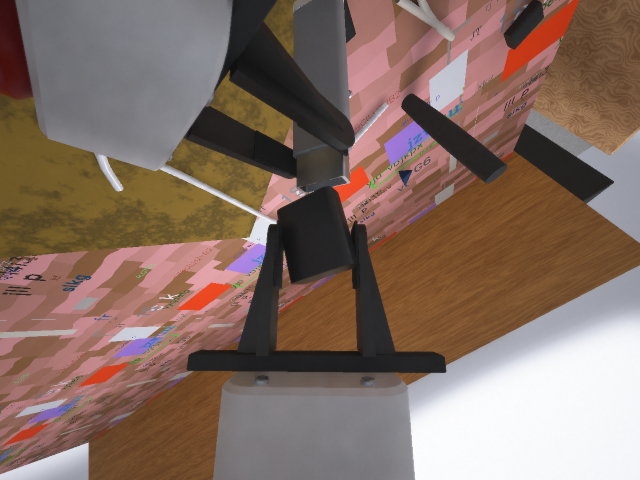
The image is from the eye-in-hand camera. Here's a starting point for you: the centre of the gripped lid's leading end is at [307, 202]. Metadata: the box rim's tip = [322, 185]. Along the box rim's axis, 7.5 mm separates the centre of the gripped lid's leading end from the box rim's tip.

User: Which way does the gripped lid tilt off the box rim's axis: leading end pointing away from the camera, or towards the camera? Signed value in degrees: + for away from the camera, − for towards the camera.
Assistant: 5.8
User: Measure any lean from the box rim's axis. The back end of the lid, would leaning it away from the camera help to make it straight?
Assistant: Yes
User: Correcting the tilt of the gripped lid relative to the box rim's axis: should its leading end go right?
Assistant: yes
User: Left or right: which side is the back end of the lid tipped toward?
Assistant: Right
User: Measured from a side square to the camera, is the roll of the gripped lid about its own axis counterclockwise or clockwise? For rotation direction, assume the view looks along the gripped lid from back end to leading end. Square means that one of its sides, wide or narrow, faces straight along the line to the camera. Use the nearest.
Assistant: counterclockwise
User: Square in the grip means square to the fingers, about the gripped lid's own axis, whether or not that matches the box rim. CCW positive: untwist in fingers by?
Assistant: -28.5°
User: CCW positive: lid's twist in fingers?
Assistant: +28.5°
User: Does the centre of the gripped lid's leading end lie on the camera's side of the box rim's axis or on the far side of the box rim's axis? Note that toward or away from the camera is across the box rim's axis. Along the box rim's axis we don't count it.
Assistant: far side
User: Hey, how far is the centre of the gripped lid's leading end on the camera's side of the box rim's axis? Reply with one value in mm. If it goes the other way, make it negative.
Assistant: -2.1
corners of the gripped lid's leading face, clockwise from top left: [273, 211], [328, 183], [340, 193], [289, 218]
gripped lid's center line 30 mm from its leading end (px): [322, 264]
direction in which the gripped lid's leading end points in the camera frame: [-0.23, -0.93, 0.30]
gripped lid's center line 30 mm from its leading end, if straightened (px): [307, 267]
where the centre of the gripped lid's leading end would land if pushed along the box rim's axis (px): [306, 187]
